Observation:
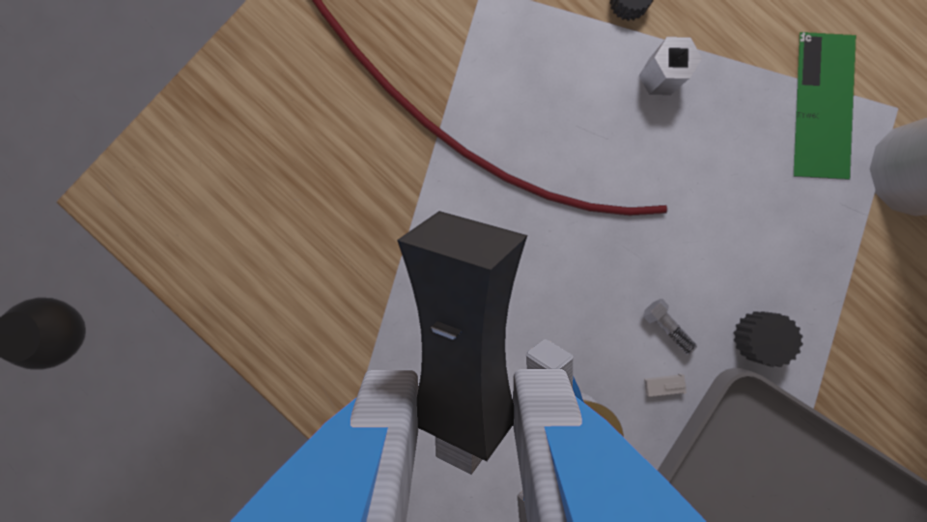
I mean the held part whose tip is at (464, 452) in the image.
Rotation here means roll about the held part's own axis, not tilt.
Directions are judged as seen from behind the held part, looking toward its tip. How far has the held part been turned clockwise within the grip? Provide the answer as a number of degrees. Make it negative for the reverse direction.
32
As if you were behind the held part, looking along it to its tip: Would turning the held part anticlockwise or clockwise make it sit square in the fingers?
anticlockwise
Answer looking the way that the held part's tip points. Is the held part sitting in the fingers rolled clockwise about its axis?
yes
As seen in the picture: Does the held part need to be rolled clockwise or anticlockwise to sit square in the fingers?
anticlockwise
